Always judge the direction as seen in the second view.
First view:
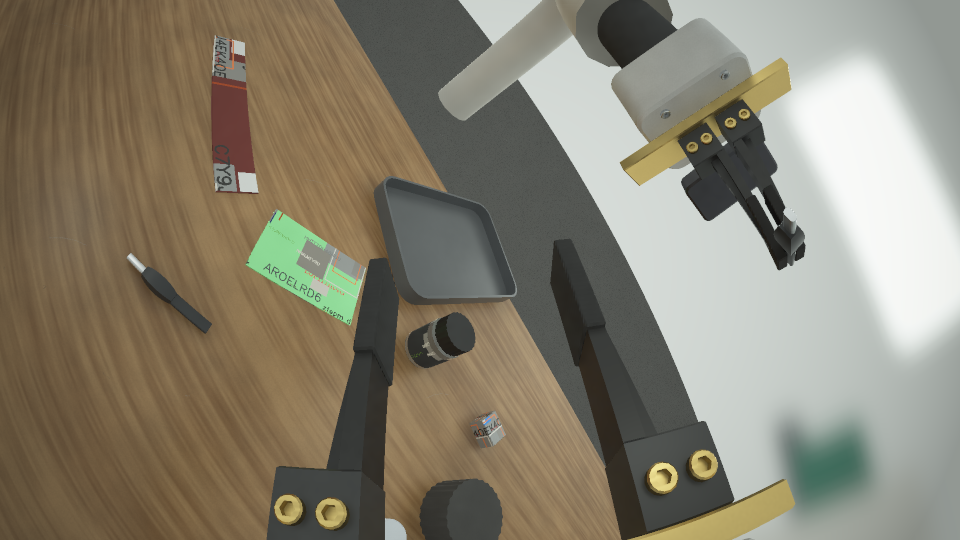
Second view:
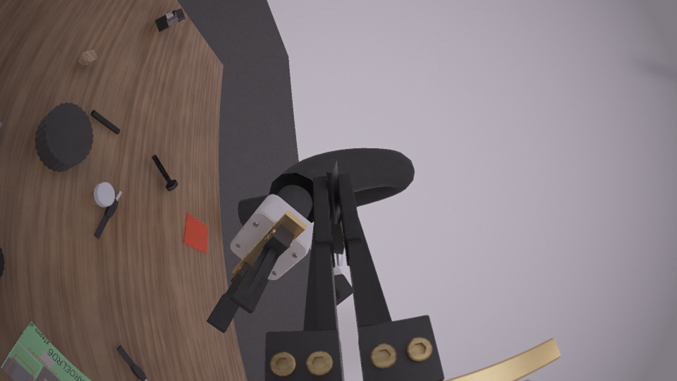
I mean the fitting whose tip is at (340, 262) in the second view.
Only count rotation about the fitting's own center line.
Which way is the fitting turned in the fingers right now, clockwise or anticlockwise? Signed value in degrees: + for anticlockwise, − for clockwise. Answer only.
-16.7

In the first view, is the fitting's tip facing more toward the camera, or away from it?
toward

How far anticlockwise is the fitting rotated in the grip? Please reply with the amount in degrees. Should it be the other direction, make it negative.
-16.7
